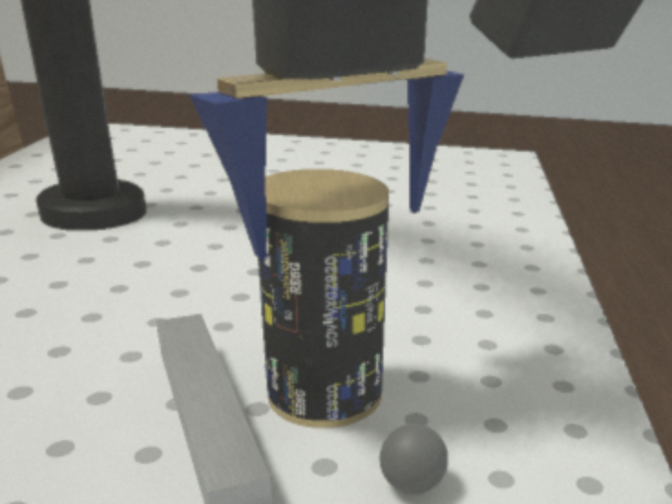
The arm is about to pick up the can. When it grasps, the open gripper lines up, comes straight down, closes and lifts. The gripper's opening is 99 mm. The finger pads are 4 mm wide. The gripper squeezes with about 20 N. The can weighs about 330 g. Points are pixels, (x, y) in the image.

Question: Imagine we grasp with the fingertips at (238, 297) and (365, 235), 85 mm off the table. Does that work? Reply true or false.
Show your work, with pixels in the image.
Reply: Way in: clear.
The fingers overlap it by 37 mm from their tips.
Width at the pads: 65 mm
Once gripped, the pads press on it head-on.
Weight: about 330 g
Center of mass: (323, 300), 3 mm horizontally from the middle of where it's gripped
The pads can hold that.
Answer: true
